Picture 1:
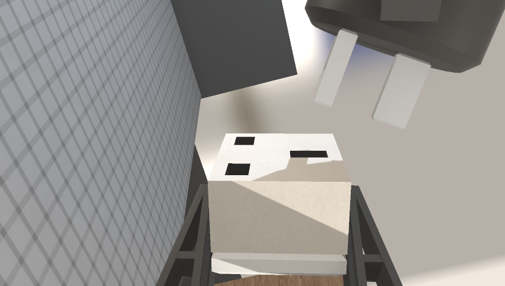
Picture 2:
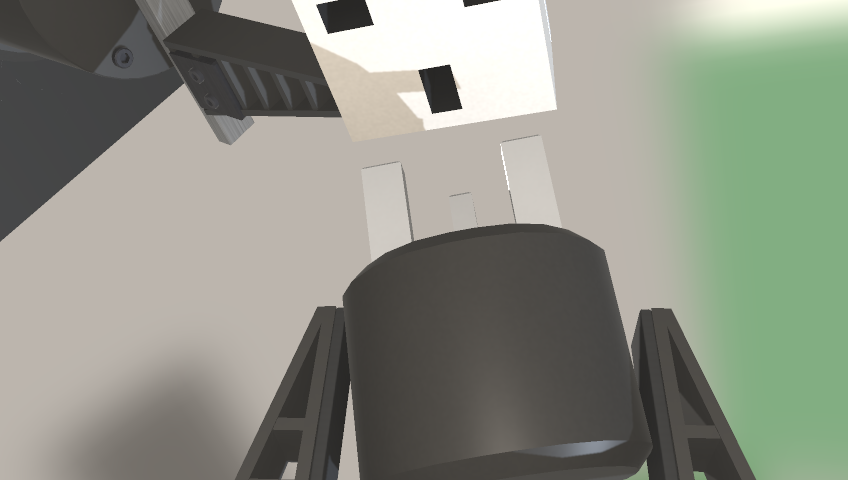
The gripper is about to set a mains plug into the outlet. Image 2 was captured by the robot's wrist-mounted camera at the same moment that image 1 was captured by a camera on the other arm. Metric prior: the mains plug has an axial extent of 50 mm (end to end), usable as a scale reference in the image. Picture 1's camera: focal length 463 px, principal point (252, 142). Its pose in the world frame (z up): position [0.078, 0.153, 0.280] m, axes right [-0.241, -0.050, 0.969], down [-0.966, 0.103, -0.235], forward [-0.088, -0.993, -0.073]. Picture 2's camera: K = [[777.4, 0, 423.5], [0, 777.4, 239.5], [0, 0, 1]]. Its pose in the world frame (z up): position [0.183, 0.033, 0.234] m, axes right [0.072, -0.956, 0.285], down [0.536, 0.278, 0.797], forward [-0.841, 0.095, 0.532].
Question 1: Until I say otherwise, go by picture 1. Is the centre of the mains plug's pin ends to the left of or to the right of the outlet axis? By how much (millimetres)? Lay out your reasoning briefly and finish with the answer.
Tip at (357, 113), outlet at (278, 153)
Gap along the axis ≈ 10.4 mm
Pushed straight in, it lands at (355, 153)
Its miss has a component of 76.5 px to the right
Scale that way ≈ 3.98 px/mm
Offset = 76.5 / 3.98 = 19.2 mm
=> Right, 19.2 mm
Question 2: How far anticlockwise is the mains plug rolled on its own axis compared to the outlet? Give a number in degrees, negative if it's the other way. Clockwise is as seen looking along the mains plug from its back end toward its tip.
-6
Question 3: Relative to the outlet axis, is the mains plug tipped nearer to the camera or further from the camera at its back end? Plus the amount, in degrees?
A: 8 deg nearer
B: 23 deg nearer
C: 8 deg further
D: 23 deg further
C
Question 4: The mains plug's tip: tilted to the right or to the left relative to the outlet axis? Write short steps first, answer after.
Tip at (357, 113)
20 mm back along its center line: (388, 34)
If it were straight, that would be at (362, 30)
The difference has a component of 27.8 px to the right
At about 4.37 px/mm, that's 27.8 / 4.37 = 6.4 mm
Its back end leans asin(6.4 / 20) = 19° that way, so its tip points to the left
=> Left
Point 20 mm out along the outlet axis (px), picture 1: (279, 75)
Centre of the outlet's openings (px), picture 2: (429, 52)
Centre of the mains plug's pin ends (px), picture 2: (457, 183)
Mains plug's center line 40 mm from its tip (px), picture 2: (498, 420)
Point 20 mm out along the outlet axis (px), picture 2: (421, 136)
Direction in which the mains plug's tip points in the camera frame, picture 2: [-0.13, -0.91, 0.40]
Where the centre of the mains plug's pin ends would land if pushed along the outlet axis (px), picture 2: (459, 141)
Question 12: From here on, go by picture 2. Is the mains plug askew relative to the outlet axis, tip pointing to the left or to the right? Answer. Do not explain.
Left
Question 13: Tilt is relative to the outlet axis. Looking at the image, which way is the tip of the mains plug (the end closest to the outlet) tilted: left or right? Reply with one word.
left
